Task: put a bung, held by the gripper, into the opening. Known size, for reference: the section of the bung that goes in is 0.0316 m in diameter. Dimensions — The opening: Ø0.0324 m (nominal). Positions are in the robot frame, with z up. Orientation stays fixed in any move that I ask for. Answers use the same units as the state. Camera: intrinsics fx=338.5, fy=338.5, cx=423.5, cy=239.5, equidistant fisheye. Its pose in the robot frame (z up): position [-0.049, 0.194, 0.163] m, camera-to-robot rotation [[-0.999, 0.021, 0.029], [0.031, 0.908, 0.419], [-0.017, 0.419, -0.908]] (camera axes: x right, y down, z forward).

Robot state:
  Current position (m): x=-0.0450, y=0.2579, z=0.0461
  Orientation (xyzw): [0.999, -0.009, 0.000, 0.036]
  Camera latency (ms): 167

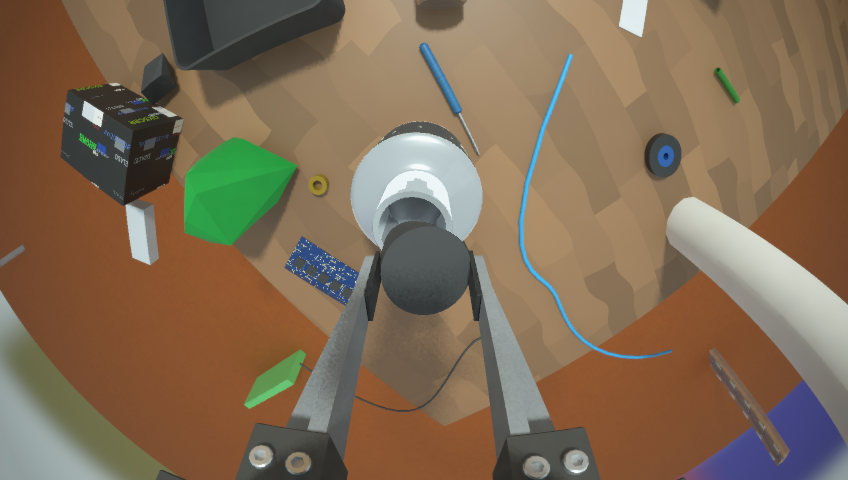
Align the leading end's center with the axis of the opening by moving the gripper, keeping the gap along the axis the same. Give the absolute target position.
x=-0.0452, y=0.2502, z=0.0461

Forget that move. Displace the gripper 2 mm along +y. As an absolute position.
x=-0.0450, y=0.2599, z=0.0461
